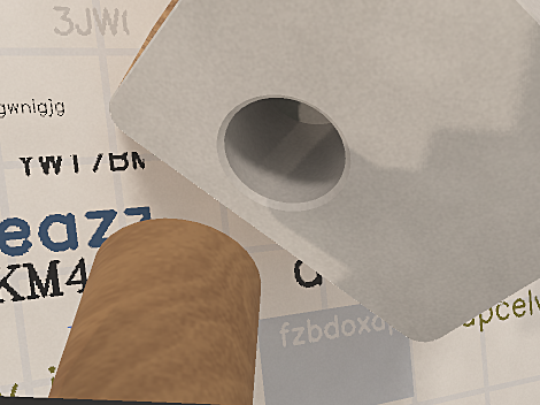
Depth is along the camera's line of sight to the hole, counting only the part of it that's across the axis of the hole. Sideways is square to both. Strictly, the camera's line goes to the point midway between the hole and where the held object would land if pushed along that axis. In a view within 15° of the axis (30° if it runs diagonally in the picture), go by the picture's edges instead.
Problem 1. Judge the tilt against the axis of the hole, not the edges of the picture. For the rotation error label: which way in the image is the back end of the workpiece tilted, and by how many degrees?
Right, 9°
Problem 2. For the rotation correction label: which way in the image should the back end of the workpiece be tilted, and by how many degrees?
Left, 9°
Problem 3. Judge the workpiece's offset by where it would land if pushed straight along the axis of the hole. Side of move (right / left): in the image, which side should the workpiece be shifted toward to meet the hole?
Right
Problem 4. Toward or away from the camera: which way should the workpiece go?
Away from the camera
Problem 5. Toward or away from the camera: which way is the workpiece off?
Toward the camera
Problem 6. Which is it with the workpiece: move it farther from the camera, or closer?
Move it farther from the camera, 3.3 mm.
